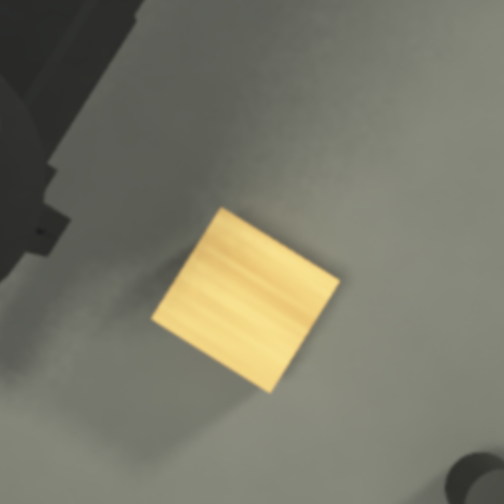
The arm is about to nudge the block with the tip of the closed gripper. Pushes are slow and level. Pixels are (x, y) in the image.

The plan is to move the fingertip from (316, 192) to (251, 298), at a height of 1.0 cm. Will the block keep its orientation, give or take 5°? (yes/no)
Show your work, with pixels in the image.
In the image, it goes mostly down.
The center of mass is at (248, 300).
The push's line passes through the center of mass.
Pushing down, through the center of mass, slides it with almost no turn.
Answer: yes
